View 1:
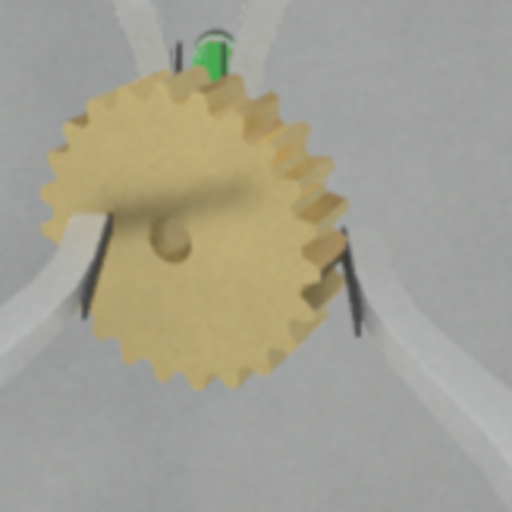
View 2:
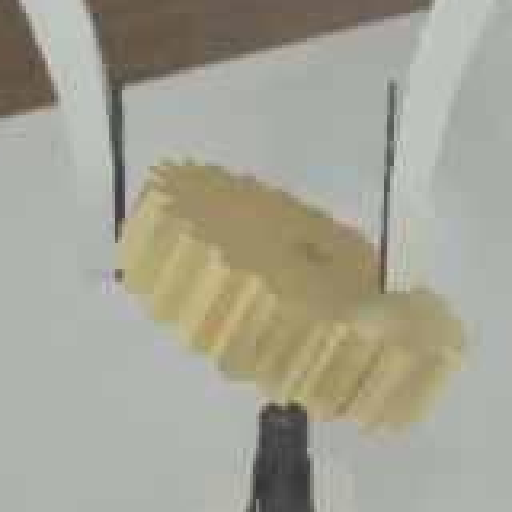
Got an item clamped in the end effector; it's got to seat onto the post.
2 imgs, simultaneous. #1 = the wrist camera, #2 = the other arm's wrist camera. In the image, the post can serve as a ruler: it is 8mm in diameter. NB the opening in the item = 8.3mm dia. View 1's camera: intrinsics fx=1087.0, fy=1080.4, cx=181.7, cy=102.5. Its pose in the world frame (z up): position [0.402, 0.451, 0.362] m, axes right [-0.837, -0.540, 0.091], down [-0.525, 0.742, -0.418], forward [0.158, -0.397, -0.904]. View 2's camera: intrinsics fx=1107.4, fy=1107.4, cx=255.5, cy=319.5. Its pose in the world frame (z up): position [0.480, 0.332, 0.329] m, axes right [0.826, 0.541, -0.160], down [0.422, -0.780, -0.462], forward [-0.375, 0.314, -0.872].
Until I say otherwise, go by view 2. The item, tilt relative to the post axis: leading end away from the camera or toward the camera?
away

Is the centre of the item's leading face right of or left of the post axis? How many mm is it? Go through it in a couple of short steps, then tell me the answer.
Leading end at [271, 323], post at [284, 408]
Gap along the axis ≈ 14.4 mm
Pushed straight on, it lands at [269, 407]
Its miss has a component of 14.5 px left
Scale that way ≈ 6.29 px/mm
Offset = 14.5 / 6.29 = 2.3 mm
Final answer: left, 2.3 mm

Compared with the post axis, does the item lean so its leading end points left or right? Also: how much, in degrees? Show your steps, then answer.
Leading end at [271, 323]
10 mm back along its center line: [302, 269]
If it were straight, that would be at [272, 261]
The difference has a component of 29.8 px right
At about 6.61 px/mm, that's 29.8 / 6.61 = 4.5 mm
Its back end leans asin(4.5 / 10) = 27° that way, so its leading end points left
Final answer: left, 27°
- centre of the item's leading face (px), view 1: [208, 215]
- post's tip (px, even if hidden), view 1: [199, 184]
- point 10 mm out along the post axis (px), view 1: [196, 204]
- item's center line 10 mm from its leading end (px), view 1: [179, 234]
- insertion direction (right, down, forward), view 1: [0.06, -0.29, 0.95]
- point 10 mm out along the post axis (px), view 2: [285, 350]
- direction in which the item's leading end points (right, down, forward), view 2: [-0.46, 0.82, 0.34]
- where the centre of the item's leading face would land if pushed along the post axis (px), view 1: [211, 185]
